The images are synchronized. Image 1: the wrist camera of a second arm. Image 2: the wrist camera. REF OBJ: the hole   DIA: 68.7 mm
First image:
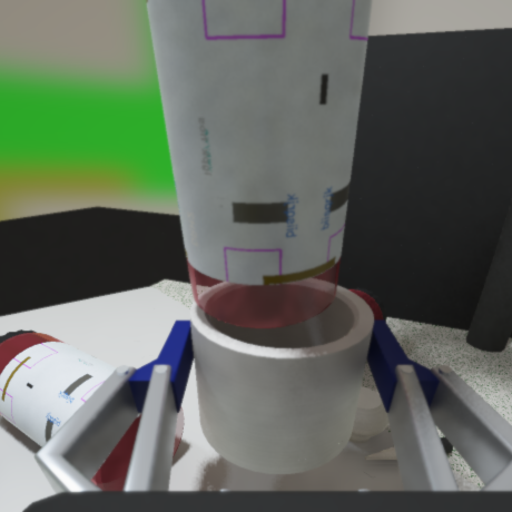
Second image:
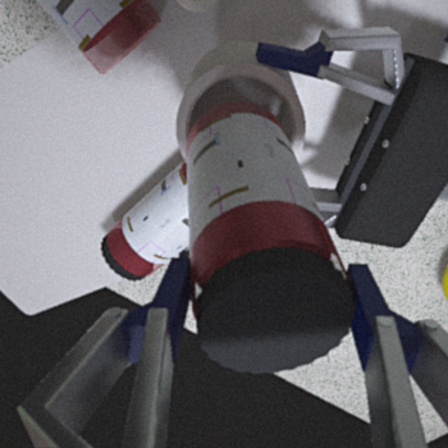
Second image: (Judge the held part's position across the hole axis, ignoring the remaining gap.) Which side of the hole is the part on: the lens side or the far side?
the far side
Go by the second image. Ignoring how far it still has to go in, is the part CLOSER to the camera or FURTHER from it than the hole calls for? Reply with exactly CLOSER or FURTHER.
FURTHER
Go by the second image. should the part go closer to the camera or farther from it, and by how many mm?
closer to the camera, 7.9 mm
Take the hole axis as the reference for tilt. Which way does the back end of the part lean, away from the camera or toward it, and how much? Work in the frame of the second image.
Away from the camera, 4 degrees.
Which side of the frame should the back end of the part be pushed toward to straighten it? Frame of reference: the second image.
Left
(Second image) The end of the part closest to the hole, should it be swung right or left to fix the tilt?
It should be swung right.
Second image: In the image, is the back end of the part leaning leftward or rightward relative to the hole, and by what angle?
Rightward, 6°
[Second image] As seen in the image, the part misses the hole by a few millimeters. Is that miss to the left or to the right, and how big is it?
To the left, 2.7 mm
